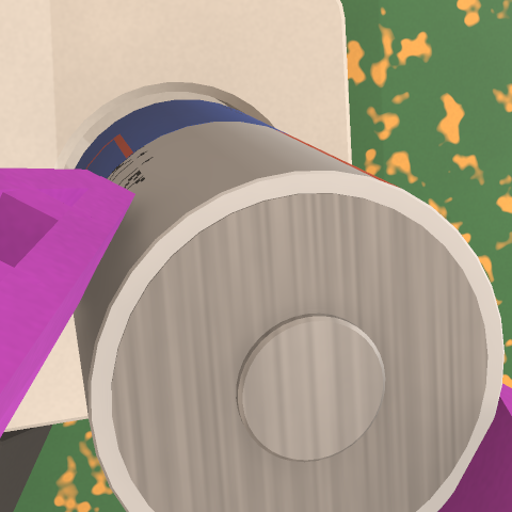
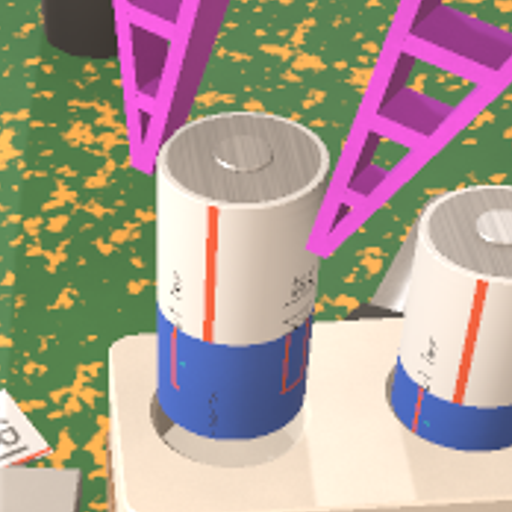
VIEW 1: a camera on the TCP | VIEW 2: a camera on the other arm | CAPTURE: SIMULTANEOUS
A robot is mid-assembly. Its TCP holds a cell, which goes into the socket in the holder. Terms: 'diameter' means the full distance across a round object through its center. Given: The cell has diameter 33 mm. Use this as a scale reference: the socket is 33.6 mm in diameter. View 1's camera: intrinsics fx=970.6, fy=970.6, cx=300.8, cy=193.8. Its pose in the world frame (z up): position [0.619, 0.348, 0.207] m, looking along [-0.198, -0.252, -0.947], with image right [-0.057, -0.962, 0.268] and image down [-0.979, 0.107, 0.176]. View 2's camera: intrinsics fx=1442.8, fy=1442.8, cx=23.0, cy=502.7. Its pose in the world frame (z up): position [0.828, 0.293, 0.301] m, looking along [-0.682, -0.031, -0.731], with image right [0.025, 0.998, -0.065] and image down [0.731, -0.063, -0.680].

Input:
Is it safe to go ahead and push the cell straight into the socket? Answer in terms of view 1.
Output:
Yes. It's lined up and straight, so push it straight in.
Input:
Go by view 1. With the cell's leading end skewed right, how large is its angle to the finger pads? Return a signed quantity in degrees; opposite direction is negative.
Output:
-11
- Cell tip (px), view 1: [186, 220]
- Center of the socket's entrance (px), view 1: [178, 211]
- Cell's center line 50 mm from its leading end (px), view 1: [274, 338]
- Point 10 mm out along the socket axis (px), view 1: [189, 225]
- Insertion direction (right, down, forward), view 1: [-0.27, -0.18, 0.95]
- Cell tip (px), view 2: [230, 390]
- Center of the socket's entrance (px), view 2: [230, 410]
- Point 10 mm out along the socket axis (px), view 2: [232, 377]
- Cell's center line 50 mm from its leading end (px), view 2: [240, 204]
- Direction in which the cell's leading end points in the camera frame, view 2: [0.06, 0.68, 0.73]
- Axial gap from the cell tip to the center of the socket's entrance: 6.0 mm
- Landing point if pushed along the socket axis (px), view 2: [229, 409]
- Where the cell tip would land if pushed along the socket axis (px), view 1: [179, 212]
